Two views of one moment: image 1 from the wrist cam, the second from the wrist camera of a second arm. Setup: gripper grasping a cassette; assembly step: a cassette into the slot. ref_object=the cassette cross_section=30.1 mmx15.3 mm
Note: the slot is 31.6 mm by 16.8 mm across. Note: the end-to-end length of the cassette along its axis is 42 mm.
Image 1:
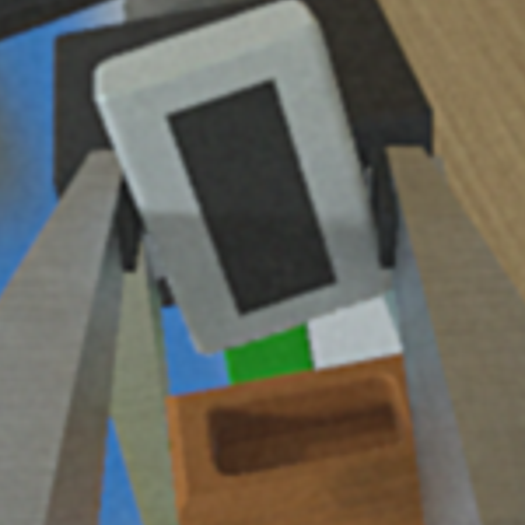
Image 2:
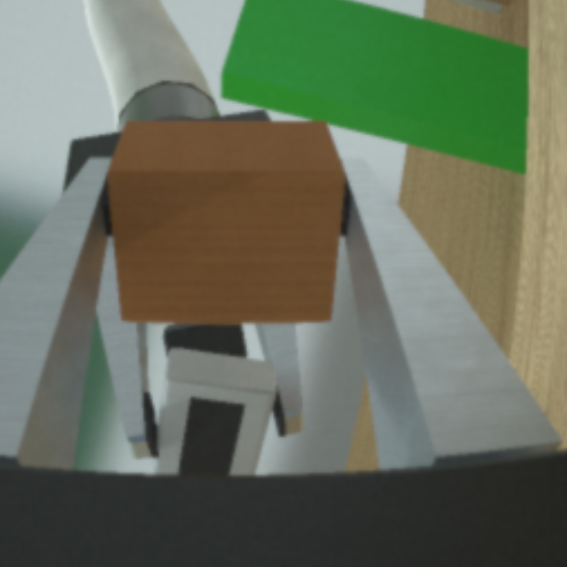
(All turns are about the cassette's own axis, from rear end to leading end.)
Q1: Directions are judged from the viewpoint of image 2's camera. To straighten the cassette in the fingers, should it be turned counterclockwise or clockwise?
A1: Counterclockwise
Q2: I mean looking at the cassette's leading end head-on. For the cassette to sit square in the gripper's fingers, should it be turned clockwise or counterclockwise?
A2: Counterclockwise
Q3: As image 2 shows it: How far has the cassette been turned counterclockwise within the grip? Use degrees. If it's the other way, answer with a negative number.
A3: -9
